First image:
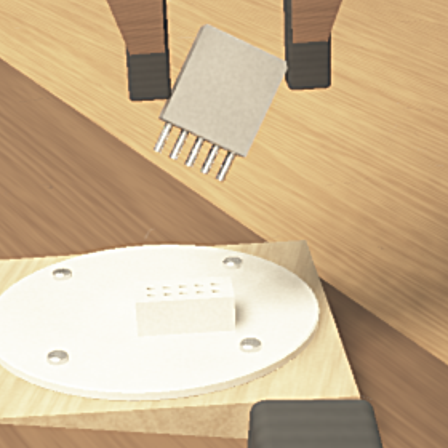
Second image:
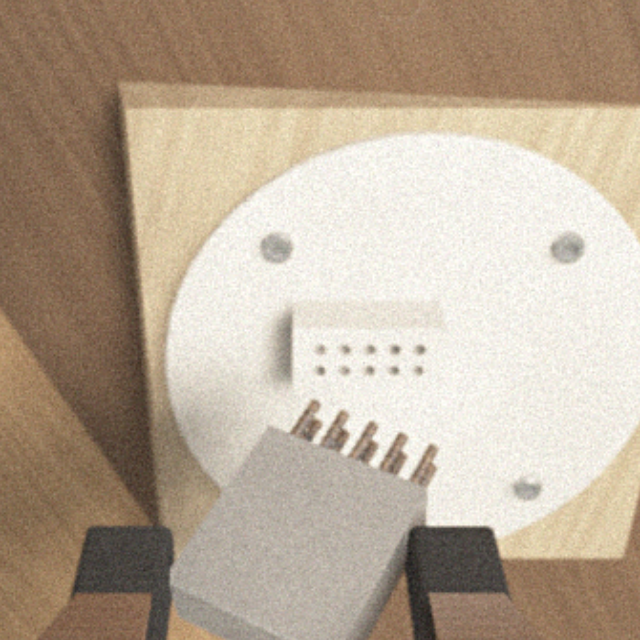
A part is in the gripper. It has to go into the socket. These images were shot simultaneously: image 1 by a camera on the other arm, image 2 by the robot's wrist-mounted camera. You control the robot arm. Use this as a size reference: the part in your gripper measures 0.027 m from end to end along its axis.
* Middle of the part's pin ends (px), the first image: (188, 165)
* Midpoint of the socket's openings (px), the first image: (183, 289)
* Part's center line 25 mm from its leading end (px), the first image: (240, 53)
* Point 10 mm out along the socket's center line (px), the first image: (181, 247)
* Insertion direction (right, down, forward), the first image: [0.08, 0.92, 0.38]
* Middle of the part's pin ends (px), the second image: (373, 434)
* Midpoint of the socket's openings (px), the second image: (368, 361)
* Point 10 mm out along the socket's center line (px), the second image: (373, 401)
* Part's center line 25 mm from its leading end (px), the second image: (260, 621)
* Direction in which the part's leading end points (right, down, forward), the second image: [0.48, -0.72, 0.51]
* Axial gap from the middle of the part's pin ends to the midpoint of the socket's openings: 32.3 mm
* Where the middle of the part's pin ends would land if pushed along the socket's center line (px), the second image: (357, 293)
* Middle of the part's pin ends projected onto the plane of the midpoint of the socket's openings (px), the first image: (195, 310)
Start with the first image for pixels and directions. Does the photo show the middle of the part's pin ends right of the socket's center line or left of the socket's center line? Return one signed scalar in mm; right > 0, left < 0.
2.4
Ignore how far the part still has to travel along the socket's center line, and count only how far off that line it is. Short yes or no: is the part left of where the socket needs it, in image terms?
No
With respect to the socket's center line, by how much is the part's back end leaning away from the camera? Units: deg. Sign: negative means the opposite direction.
21
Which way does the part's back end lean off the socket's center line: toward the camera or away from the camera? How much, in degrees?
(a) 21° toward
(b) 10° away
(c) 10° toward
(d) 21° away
d
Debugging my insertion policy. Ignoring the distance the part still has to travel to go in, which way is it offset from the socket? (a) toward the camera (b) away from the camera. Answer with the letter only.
a
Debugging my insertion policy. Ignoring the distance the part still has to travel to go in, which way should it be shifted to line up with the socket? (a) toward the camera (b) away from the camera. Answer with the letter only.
b
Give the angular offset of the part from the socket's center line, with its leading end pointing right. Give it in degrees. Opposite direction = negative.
-28
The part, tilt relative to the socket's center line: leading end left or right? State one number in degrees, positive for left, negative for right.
28
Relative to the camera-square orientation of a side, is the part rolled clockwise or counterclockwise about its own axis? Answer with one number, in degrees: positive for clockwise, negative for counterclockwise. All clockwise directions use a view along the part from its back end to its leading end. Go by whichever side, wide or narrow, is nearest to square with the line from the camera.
-7
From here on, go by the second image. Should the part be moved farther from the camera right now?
Yes
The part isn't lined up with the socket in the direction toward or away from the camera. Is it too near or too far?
Too near
